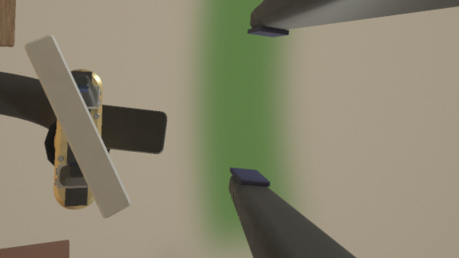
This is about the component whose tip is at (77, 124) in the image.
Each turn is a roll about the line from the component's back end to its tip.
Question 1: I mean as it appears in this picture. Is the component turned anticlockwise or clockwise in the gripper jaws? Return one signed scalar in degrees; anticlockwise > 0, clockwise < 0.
26
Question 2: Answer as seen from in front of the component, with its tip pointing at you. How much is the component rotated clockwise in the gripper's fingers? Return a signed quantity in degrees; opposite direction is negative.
-26
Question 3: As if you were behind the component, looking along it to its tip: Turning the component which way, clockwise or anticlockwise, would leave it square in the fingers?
Anticlockwise
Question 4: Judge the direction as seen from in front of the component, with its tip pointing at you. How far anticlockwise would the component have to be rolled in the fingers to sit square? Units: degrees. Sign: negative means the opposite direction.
-26
